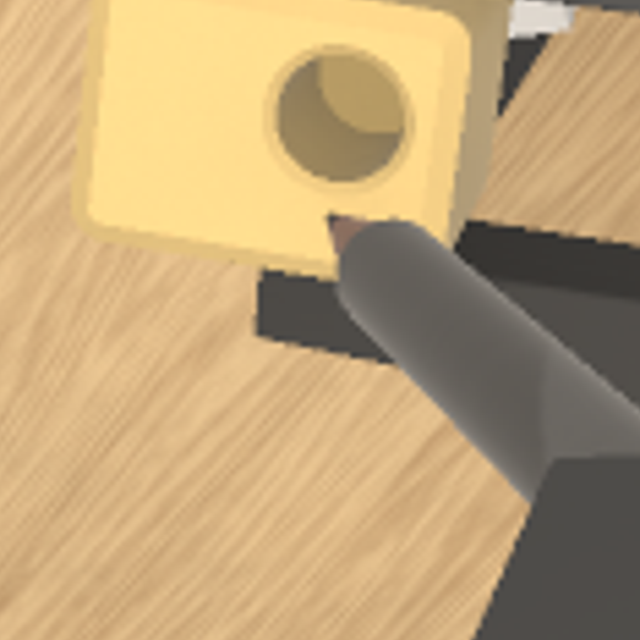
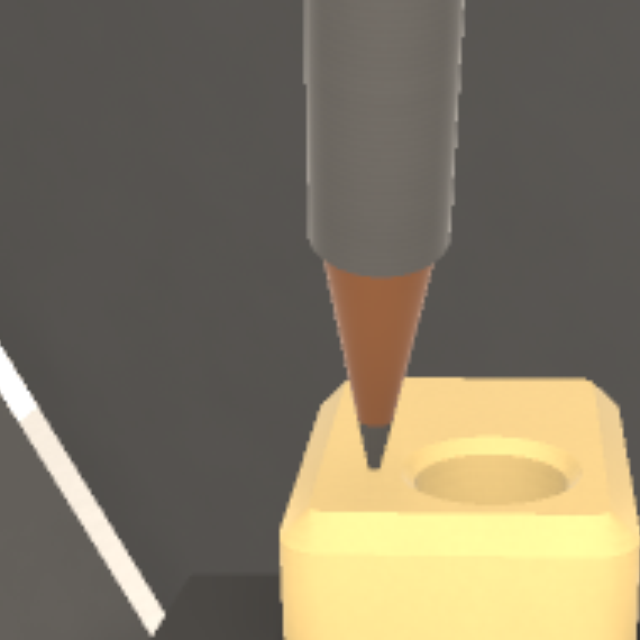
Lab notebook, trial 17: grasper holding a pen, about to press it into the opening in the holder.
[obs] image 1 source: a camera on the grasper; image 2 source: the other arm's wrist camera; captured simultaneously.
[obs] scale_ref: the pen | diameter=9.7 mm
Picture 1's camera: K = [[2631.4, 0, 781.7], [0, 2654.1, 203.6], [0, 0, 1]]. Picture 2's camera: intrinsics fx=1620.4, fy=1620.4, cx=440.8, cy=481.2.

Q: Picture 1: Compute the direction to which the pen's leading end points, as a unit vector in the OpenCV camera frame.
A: [-0.38, -0.21, 0.90]
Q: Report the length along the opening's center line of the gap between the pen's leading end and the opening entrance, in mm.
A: 0.3 mm
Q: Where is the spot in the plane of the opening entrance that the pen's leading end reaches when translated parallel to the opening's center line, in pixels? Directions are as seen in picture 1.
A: (331, 216)
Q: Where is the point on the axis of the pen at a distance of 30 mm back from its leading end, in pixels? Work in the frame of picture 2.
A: (381, 139)
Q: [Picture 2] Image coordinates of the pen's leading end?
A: (374, 466)
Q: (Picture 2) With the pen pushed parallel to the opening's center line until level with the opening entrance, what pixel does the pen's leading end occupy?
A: (374, 470)
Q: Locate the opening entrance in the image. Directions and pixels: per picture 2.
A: (491, 469)
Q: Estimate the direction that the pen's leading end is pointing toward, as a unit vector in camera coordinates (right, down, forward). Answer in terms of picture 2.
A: [-0.04, 0.70, 0.71]
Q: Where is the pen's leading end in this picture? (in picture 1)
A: (330, 217)
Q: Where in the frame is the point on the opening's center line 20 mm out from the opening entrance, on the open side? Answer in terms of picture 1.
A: (297, 167)
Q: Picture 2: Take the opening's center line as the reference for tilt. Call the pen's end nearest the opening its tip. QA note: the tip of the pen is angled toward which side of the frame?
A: Left
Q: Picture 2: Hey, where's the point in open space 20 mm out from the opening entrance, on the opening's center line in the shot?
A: (492, 217)
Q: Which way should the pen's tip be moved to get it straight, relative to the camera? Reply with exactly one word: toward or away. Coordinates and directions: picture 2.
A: toward
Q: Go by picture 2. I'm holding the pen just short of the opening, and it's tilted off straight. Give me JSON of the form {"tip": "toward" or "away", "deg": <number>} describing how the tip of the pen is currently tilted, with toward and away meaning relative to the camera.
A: {"tip": "away", "deg": 23}
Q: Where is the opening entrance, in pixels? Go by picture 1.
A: (338, 121)
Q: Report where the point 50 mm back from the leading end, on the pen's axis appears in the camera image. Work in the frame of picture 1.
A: (480, 359)
